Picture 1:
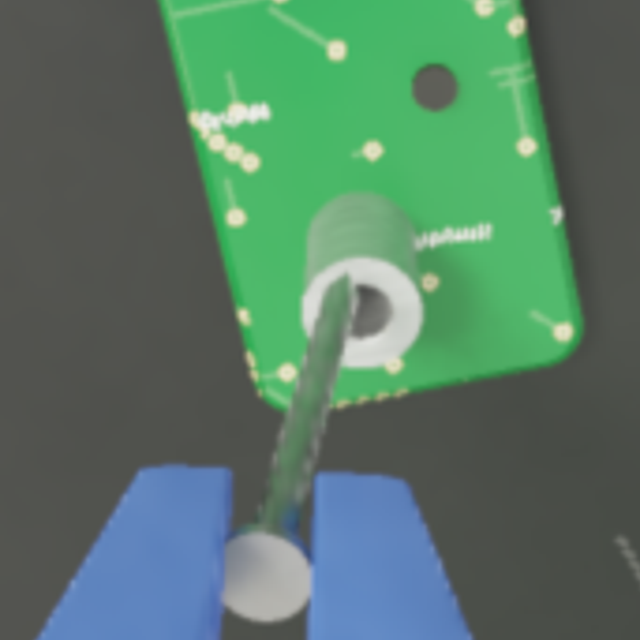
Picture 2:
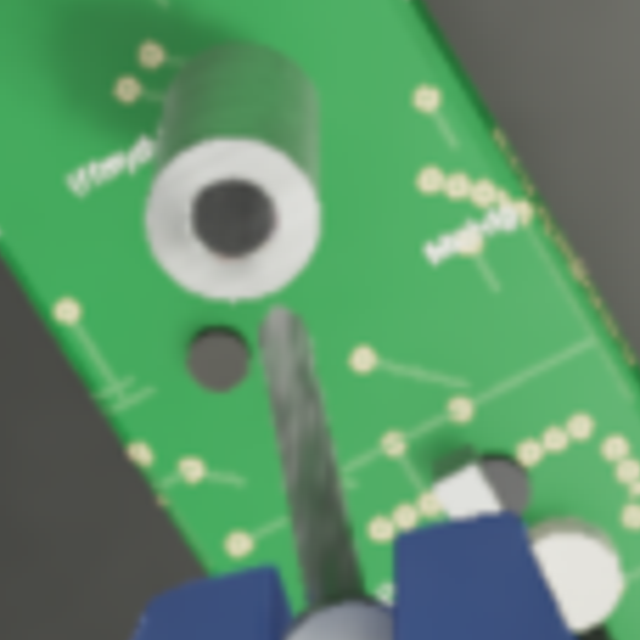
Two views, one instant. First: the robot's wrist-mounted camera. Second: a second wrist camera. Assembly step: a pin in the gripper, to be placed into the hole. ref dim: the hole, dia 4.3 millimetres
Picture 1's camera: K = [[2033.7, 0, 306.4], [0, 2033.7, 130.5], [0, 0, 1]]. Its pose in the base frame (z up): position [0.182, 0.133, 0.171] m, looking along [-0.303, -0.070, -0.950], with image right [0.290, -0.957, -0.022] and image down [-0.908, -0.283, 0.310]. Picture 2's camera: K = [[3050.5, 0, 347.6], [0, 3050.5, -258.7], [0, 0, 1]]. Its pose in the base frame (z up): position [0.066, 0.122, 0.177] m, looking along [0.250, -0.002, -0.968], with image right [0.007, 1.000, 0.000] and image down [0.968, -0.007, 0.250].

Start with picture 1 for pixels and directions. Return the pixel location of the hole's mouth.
(362, 313)
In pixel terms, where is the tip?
(346, 273)
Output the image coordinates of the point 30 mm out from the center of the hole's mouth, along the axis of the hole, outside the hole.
(364, 518)
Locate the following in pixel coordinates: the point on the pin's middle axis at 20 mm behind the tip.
(308, 410)
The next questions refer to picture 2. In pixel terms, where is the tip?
(277, 307)
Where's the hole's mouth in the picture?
(232, 220)
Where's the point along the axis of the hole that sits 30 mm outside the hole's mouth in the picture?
(204, 520)
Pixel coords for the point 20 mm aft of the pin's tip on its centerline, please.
(310, 472)
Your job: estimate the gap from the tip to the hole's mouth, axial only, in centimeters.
0.25
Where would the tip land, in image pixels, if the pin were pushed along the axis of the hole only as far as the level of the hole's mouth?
(278, 286)
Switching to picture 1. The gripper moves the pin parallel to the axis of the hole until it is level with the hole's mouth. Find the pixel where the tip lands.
(346, 260)
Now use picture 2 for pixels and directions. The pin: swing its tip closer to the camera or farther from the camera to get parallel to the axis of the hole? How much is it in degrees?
5° closer
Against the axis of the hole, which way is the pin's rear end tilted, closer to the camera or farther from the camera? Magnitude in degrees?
5° closer
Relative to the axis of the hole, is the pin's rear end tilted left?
No
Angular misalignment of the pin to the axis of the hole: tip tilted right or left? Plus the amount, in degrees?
5° left
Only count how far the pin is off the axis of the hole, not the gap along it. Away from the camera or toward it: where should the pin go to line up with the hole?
Toward it
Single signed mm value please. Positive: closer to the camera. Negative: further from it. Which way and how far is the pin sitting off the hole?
-3.4
